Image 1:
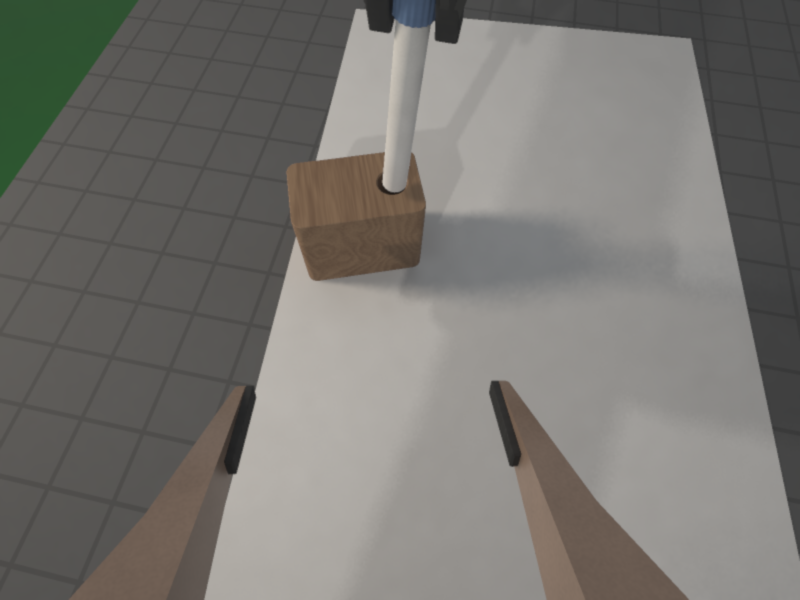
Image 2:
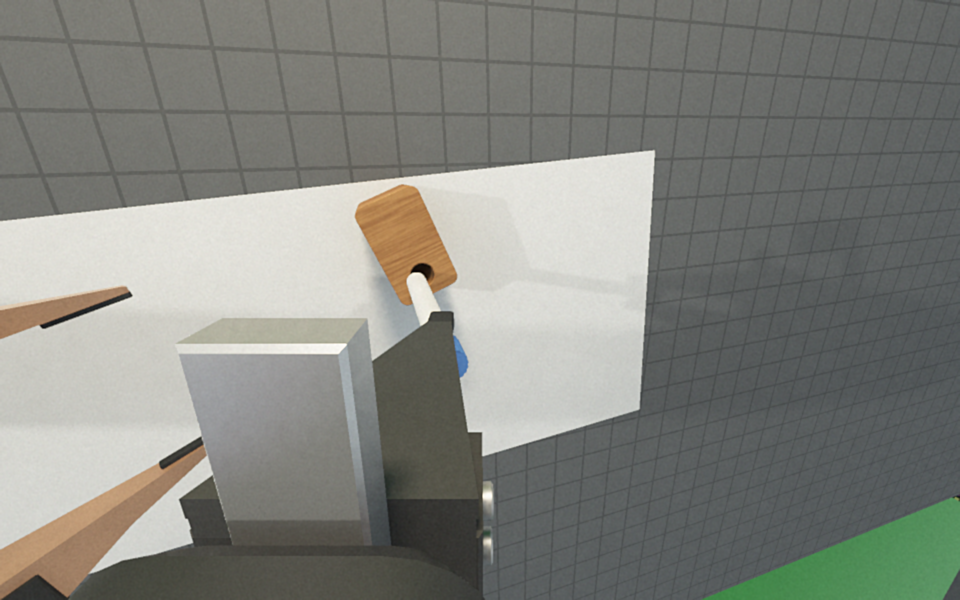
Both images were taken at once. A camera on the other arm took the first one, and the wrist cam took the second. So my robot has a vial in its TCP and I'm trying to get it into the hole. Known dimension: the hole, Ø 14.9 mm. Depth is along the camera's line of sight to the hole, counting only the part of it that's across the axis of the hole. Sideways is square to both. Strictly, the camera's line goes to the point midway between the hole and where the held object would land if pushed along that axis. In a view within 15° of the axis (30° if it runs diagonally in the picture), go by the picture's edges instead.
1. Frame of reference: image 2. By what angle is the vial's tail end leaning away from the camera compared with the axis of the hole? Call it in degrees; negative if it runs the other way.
4
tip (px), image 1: [394, 183]
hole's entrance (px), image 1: [392, 182]
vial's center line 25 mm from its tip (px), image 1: [398, 146]
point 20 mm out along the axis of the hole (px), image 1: [392, 153]
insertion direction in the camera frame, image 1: [0.00, 0.43, 0.90]
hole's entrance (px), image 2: [422, 275]
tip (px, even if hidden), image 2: [416, 281]
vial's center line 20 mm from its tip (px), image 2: [420, 292]
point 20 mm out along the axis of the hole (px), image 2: [427, 283]
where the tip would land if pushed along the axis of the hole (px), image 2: [415, 279]
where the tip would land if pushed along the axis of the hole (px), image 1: [394, 190]
